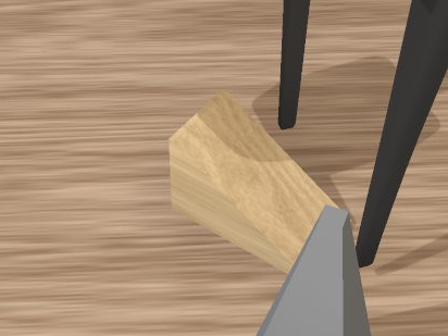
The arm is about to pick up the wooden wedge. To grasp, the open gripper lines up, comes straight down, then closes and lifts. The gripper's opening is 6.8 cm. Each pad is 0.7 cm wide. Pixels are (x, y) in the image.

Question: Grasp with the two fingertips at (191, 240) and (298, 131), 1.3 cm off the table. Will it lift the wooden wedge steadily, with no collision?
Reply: Yes
